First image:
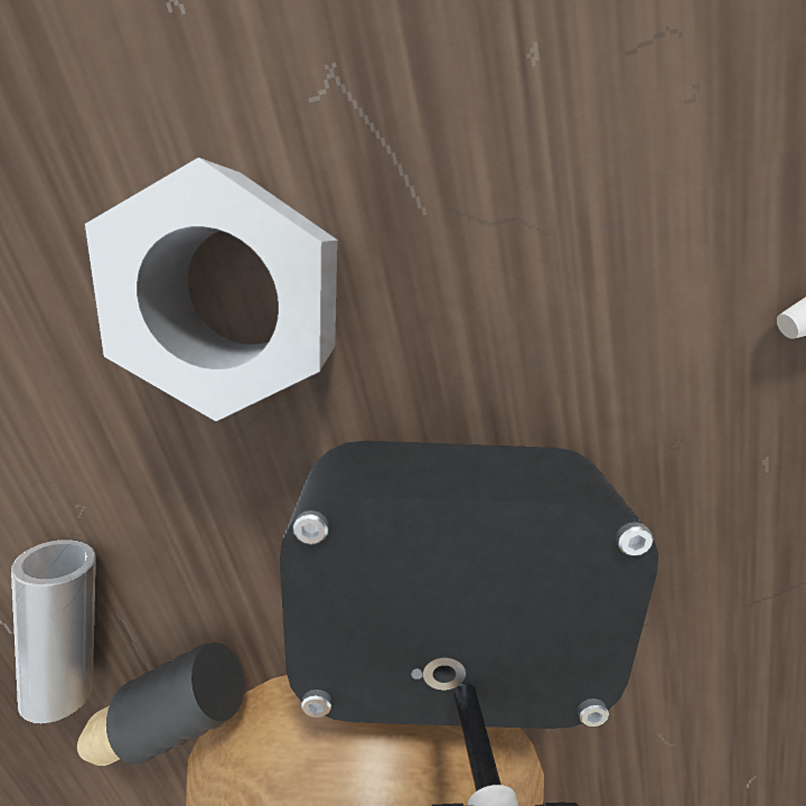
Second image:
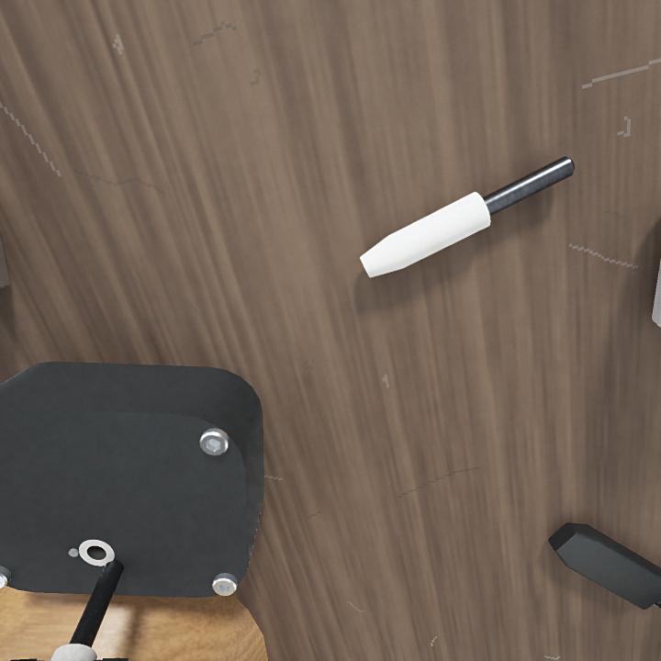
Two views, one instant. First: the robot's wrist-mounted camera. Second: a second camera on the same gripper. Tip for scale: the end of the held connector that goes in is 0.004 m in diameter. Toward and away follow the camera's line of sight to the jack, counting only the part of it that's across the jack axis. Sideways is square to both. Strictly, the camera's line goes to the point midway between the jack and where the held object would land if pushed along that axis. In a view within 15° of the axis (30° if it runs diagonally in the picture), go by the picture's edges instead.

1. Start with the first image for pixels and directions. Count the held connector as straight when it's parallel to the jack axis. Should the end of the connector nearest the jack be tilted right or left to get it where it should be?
right

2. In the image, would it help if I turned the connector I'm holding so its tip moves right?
Yes

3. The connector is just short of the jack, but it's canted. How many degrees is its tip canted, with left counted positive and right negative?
+6°

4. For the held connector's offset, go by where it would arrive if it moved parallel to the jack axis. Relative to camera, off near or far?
Far

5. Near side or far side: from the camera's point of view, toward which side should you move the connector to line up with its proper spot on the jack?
Near side

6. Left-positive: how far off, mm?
-3.3 mm

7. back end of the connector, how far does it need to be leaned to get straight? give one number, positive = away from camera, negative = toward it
-3°

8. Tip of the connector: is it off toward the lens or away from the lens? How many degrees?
Toward the lens, 3°
